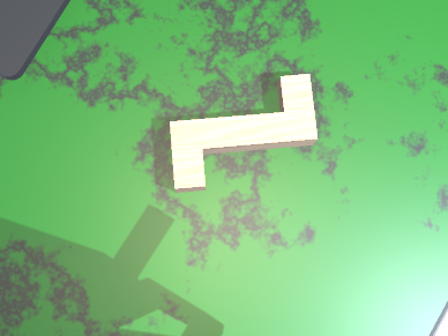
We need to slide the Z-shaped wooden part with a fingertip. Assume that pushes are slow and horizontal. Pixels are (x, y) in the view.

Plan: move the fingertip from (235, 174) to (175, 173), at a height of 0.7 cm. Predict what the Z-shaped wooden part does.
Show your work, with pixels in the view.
In the view, it goes mostly left.
The center of mass is at (242, 133).
The push's line passes below the center of mass.
Pushing left, below the center of mass, turns it clockwise.
Answer: It slides, and turns clockwise by about 15° (seen from above).
